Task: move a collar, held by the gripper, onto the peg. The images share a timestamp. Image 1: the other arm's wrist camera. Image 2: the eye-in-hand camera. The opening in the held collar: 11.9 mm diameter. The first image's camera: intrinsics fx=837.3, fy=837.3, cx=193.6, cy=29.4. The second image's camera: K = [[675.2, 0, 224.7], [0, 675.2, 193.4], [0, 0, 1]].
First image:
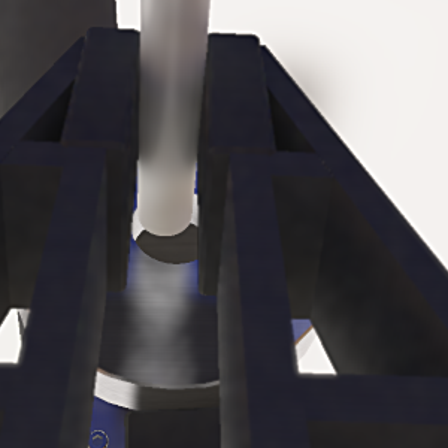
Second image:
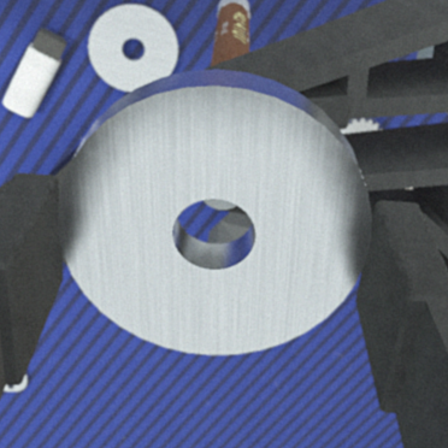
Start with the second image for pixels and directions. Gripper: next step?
It's lined up and straight, so guide it straight on.
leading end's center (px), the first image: [175, 225]
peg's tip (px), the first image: [164, 212]
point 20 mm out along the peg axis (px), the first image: [160, 294]
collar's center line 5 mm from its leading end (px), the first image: [174, 246]
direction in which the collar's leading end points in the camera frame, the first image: [0.05, -0.75, -0.66]
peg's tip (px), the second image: [222, 189]
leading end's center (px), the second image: [215, 211]
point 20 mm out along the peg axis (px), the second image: [218, 262]
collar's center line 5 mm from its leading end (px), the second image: [214, 228]
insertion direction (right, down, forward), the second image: [0.03, -0.48, 0.88]
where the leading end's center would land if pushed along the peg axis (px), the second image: [216, 198]
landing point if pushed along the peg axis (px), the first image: [176, 207]

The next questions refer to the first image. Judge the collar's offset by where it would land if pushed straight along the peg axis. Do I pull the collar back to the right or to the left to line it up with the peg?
left

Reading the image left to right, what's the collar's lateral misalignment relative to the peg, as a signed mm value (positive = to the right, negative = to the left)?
+1.5 mm
